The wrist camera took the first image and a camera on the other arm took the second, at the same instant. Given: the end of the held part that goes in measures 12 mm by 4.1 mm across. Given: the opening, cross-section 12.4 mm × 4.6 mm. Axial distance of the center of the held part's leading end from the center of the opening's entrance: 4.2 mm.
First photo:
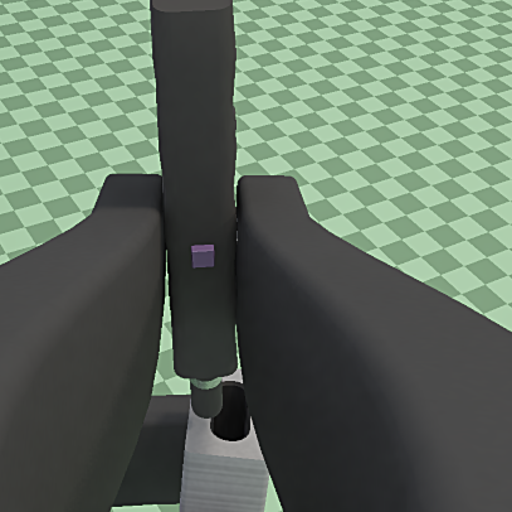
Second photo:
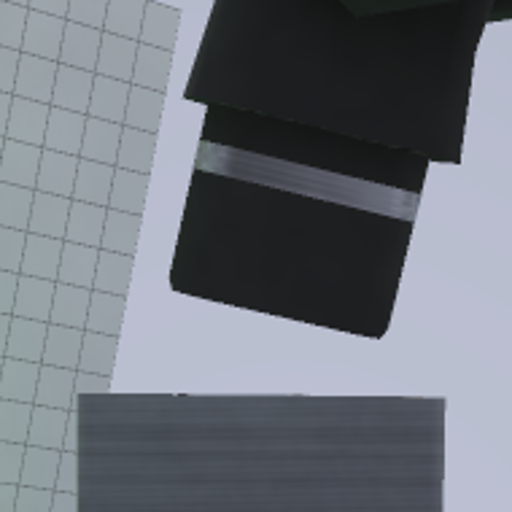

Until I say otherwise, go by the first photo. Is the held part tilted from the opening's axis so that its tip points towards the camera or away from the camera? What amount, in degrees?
Away, 13°

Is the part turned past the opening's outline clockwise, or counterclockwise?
counterclockwise

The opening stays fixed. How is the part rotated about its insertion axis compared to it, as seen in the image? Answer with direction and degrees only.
counterclockwise 8 degrees

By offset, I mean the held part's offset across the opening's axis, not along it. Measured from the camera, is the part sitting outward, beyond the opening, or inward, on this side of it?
Inward

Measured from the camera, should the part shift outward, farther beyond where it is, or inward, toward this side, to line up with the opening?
Outward

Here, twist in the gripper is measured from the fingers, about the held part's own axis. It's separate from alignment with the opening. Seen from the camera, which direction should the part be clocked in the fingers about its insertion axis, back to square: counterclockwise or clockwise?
clockwise

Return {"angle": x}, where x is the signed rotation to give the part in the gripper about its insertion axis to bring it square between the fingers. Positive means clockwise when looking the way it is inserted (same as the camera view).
{"angle": 4}

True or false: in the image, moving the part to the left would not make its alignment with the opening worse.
False

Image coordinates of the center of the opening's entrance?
[231, 409]

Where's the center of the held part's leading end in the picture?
[205, 385]

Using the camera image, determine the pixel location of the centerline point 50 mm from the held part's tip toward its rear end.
[192, 64]

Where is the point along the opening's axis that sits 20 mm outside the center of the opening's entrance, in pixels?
[245, 286]

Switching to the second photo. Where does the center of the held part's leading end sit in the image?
[276, 314]

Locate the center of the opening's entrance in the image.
[261, 395]

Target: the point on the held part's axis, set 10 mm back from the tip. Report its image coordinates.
[321, 124]

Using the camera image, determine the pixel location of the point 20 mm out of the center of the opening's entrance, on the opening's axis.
[265, 20]

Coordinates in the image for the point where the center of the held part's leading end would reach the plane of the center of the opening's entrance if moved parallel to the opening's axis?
[275, 395]

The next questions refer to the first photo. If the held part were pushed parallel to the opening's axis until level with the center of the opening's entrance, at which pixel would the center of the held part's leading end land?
[202, 410]

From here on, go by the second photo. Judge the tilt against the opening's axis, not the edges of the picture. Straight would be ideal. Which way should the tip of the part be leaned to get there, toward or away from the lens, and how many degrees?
Toward the lens, 5°

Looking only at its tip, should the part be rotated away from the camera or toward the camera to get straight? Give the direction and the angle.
Toward the camera, 5°
